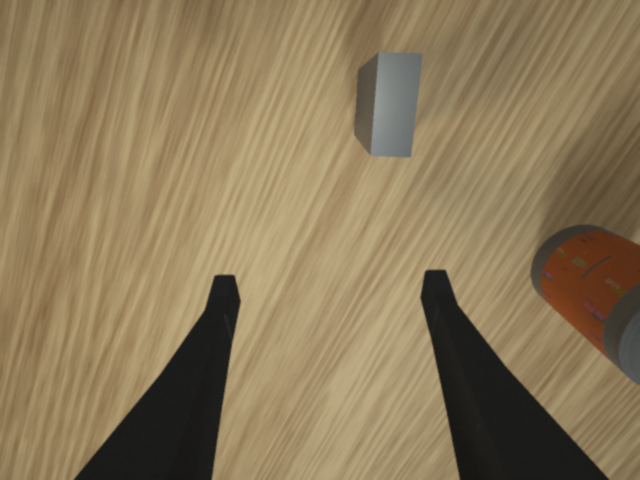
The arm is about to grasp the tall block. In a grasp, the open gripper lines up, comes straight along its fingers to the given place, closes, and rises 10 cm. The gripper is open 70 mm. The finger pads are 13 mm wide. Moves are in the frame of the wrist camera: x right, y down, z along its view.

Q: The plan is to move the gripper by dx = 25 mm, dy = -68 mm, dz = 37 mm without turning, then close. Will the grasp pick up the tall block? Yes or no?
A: Yes
